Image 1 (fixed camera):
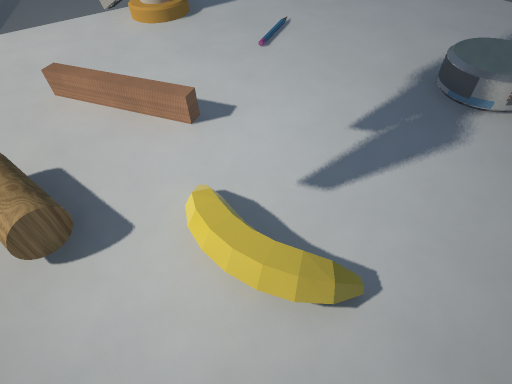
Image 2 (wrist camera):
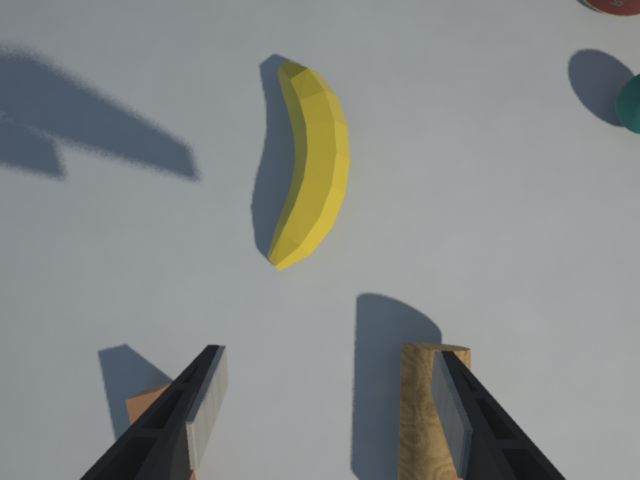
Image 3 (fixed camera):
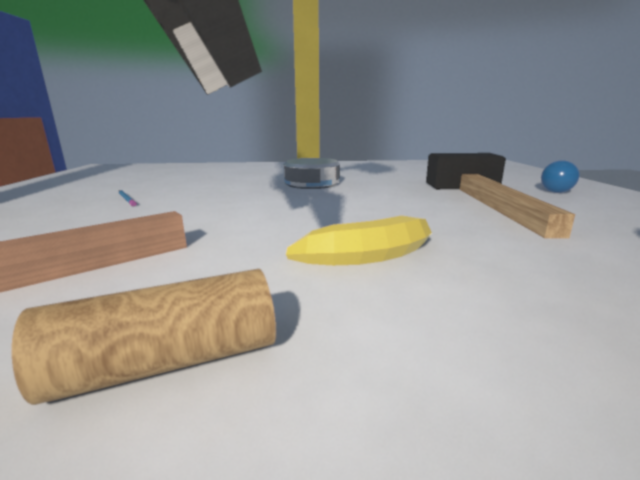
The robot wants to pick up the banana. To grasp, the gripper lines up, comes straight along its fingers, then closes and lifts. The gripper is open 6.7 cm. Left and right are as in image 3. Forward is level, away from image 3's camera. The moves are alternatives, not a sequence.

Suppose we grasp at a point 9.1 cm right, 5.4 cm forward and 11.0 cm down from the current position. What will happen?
It's held firmly, and lifts cleanly.

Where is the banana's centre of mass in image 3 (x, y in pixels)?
(373, 239)

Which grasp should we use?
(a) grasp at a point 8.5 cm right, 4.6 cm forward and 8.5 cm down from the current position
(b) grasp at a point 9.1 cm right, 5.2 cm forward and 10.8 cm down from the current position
(b)

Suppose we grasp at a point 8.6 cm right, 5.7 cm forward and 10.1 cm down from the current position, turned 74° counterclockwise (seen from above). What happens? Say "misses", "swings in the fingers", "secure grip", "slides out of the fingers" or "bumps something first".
bumps something first

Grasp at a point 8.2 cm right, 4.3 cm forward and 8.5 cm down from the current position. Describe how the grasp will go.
The fingers miss it, and close on air.

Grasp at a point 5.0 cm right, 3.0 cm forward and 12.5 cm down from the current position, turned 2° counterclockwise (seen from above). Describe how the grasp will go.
A finger hits the table on the way in.
